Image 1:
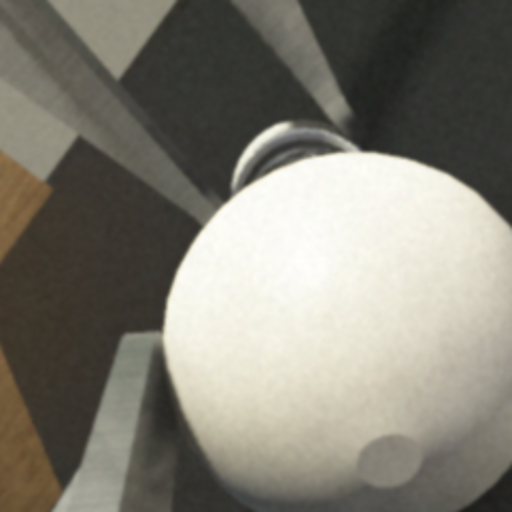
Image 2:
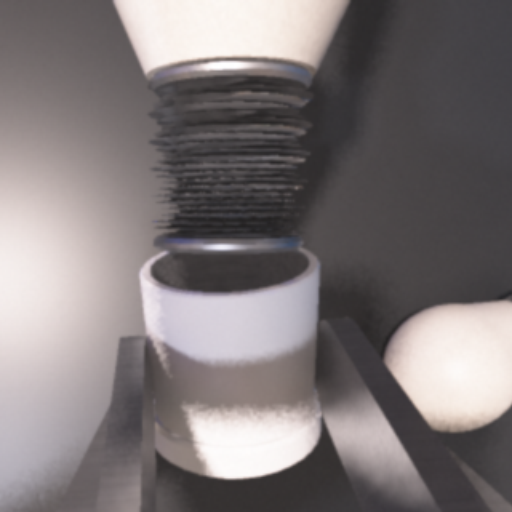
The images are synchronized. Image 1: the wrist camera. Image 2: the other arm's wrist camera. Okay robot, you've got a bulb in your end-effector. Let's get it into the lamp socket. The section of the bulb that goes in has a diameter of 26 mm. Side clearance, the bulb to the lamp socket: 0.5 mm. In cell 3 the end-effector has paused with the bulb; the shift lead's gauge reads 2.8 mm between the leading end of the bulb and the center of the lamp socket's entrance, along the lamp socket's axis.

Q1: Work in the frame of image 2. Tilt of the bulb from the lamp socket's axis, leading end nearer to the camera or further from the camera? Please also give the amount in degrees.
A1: nearer, 13°

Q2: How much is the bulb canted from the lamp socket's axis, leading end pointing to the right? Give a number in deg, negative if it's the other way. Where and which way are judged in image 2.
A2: -3

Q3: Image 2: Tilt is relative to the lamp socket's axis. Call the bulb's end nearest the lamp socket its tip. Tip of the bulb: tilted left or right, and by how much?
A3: Left by 3°
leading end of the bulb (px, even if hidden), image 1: x=306, y=210
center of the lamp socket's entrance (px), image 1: x=306, y=209
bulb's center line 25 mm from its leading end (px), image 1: x=322, y=258
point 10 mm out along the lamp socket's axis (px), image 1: x=307, y=215
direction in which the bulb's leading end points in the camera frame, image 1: [-0.08, -0.52, 0.85]
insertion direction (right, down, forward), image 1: [0.01, -0.33, 0.94]
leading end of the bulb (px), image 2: x=227, y=248
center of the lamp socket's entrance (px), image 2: x=228, y=263
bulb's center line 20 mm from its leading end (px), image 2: x=229, y=118
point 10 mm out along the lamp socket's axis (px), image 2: x=226, y=204
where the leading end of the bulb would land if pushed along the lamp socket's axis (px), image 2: x=227, y=264
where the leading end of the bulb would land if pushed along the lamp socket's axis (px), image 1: x=306, y=208
